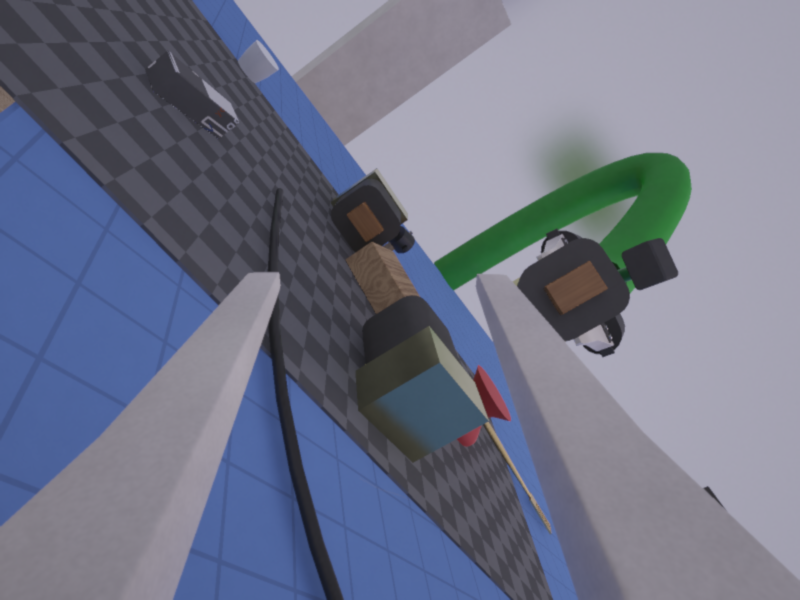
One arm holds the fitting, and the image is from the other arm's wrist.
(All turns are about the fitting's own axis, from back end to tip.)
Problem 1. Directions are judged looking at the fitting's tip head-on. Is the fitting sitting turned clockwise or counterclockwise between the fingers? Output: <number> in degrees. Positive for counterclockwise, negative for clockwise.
+7
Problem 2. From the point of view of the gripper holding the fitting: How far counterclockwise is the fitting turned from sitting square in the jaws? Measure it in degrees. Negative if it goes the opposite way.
-7
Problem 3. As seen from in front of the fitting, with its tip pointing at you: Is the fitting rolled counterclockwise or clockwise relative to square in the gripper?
Counterclockwise
